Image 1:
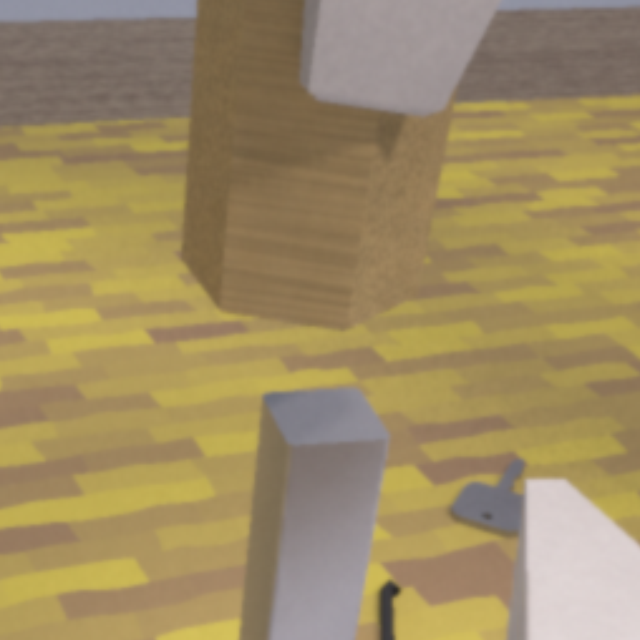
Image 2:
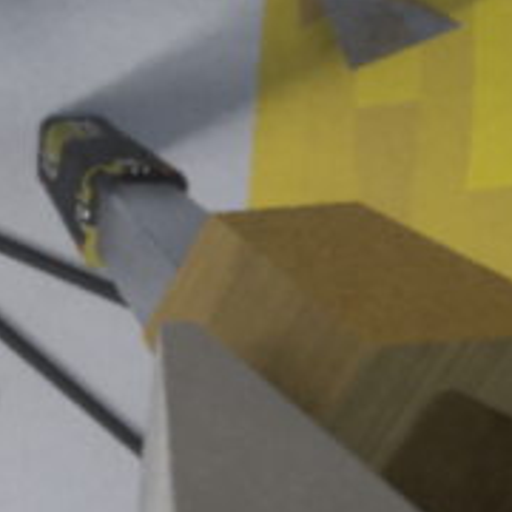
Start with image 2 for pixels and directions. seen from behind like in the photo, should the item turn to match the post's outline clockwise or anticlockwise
anticlockwise
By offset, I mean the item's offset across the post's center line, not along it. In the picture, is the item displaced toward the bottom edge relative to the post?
No
